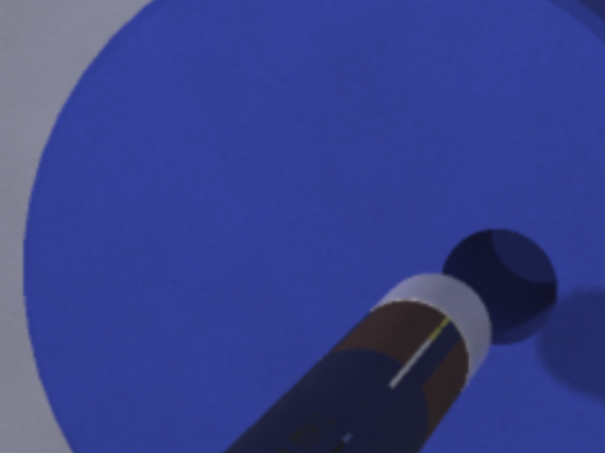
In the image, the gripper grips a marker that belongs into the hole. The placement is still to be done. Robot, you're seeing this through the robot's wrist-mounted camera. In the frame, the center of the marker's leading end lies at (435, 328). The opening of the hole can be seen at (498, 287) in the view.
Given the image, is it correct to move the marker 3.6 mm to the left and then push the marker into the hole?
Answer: Not yet. That move goes the wrong way. Shift the marker 3.6 mm to the right. Then push it straight in.
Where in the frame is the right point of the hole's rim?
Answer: (557, 289)
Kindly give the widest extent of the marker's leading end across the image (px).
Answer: 98 px
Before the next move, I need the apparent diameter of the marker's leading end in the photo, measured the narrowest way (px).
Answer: 93 px
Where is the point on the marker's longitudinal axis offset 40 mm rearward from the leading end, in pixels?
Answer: (351, 426)
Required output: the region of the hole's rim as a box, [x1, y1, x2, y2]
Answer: [440, 229, 557, 344]
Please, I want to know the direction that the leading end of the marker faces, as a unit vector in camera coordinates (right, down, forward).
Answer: [0.19, -0.22, 0.96]
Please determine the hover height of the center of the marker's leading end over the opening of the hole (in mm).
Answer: 22.5 mm
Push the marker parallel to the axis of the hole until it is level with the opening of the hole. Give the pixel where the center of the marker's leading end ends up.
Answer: (470, 287)
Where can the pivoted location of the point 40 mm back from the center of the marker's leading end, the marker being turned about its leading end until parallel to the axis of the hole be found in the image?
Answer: (351, 426)
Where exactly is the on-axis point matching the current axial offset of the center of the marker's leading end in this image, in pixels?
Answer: (465, 328)
